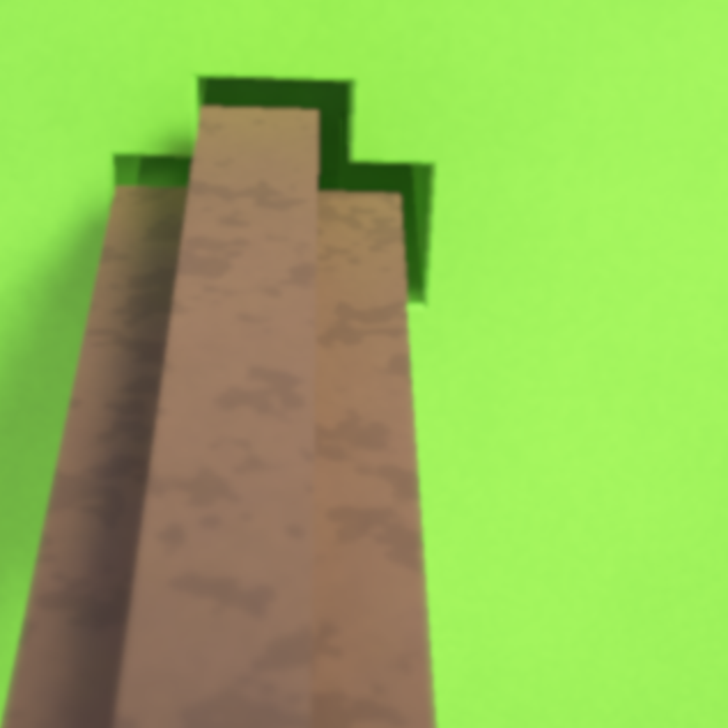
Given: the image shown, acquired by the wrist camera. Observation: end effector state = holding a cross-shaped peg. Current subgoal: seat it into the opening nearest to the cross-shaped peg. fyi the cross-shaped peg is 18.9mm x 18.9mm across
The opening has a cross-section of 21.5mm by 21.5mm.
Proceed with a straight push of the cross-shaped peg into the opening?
Yes. It's lined up and straight, so push it straight in.
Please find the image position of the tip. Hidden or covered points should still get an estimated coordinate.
(256,239)
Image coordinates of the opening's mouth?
(270,232)
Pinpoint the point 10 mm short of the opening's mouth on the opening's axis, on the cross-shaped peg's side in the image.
(267,292)
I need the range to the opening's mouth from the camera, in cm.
16.3 cm
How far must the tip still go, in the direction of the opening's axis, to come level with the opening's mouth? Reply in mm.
2.7 mm
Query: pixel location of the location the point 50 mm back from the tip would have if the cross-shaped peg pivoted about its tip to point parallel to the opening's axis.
(229,636)
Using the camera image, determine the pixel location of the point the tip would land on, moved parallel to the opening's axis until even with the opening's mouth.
(257,224)
